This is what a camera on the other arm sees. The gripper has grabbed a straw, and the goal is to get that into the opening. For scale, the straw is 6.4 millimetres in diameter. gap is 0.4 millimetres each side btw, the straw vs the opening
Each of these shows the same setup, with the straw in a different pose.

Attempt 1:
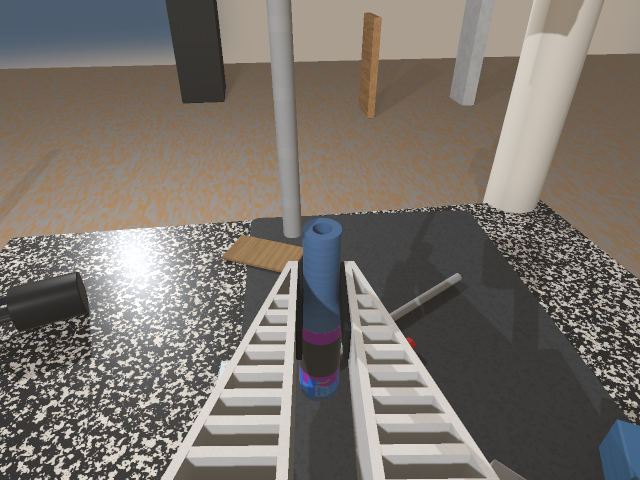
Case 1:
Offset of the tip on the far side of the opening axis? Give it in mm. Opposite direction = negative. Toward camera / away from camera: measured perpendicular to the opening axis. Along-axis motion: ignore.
-4.1

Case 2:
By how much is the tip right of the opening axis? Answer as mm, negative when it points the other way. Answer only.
-10.4

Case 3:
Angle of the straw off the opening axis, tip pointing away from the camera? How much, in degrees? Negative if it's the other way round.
-1.3
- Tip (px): [292, 232]
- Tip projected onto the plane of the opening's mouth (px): [292, 235]
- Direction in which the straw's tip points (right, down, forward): [0.02, 0.83, 0.56]

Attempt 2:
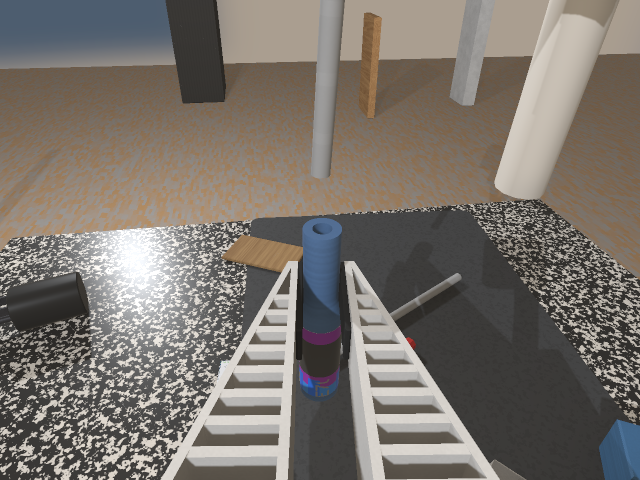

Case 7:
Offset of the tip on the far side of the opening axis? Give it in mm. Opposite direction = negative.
-0.7

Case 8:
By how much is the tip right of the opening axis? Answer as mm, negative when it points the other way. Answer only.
-1.0

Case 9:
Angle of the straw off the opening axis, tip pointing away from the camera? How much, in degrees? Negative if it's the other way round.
0.8
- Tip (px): [320, 173]
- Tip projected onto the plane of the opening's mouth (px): [319, 229]
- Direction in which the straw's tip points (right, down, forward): [-0.06, 0.80, 0.59]

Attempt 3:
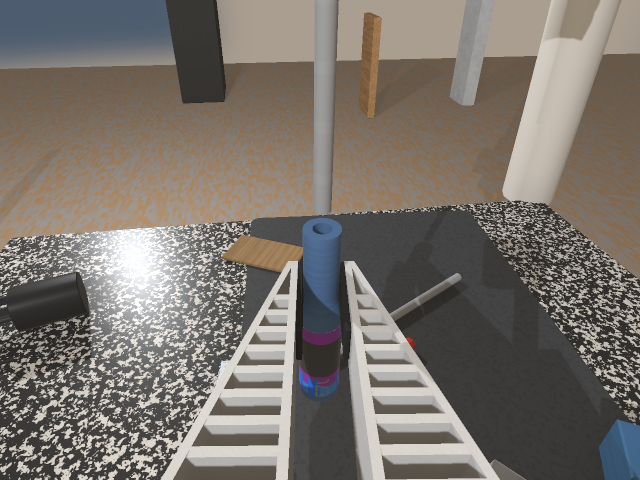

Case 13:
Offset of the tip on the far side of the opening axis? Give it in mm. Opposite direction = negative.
1.7

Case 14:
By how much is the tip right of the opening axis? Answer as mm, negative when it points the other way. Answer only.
-0.1

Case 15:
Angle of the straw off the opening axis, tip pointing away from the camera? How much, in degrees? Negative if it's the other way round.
0.0
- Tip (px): [322, 209]
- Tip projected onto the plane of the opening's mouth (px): [322, 225]
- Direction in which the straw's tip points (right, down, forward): [-0.01, 0.81, 0.58]

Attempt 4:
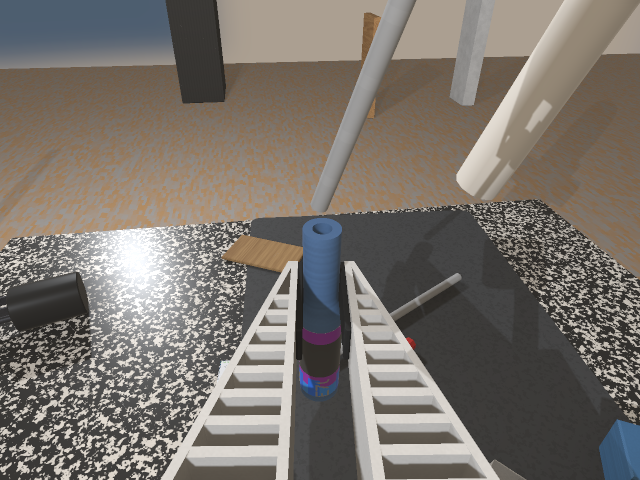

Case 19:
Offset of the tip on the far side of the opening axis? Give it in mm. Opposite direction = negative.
2.4

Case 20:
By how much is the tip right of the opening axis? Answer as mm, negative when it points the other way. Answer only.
-1.3

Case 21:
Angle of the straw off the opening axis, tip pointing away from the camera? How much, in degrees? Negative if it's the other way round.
10.3
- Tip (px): [319, 206]
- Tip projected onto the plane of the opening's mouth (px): [318, 224]
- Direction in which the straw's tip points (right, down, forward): [-0.29, 0.66, 0.69]

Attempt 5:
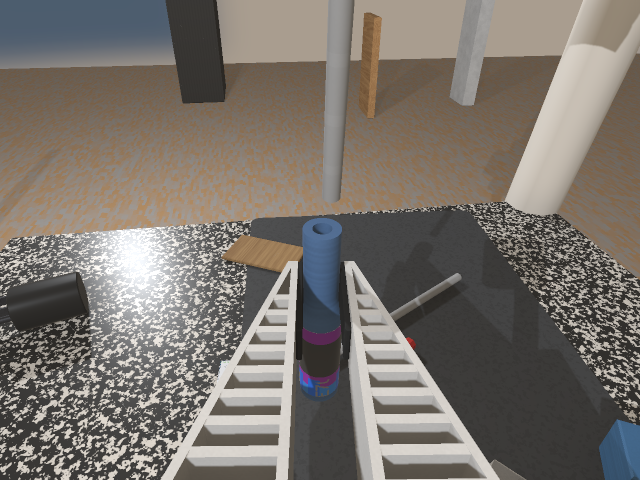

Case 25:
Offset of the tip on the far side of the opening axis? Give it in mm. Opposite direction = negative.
2.0

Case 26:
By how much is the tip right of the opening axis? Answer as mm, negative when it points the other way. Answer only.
2.8

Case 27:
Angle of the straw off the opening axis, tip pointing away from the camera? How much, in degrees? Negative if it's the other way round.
10.2
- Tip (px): [331, 196]
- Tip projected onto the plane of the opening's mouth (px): [330, 225]
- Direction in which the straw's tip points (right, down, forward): [-0.02, 0.70, 0.72]

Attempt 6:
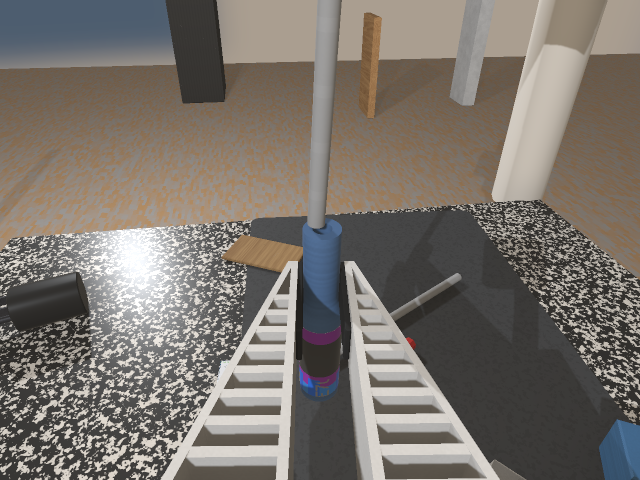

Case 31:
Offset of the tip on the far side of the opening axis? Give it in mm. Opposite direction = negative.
2.4

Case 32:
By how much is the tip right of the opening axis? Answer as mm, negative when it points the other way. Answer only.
-2.3

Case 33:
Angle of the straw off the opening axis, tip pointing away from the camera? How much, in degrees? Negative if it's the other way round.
1.7
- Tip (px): [316, 223]
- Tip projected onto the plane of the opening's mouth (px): [316, 224]
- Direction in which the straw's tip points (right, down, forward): [-0.05, 0.80, 0.60]

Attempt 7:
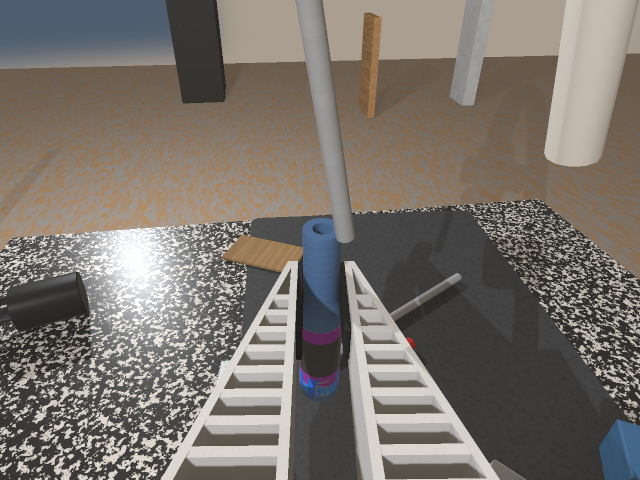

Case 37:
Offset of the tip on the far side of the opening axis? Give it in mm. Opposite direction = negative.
-8.5

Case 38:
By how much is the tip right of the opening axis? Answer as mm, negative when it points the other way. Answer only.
8.2

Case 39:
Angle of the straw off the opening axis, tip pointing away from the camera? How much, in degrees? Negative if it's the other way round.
3.2
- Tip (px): [345, 236]
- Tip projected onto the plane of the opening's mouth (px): [345, 243]
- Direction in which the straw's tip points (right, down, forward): [0.16, 0.78, 0.61]

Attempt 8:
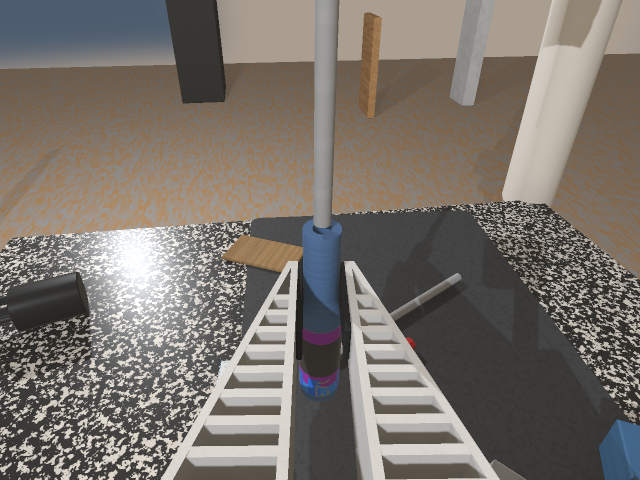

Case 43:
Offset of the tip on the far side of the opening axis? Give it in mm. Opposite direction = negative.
0.0

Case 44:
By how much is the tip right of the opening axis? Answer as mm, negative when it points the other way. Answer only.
0.0

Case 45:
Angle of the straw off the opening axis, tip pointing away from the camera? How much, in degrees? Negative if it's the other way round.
0.0
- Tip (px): [322, 222]
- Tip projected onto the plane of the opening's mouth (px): [322, 228]
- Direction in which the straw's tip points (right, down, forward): [-0.01, 0.81, 0.58]
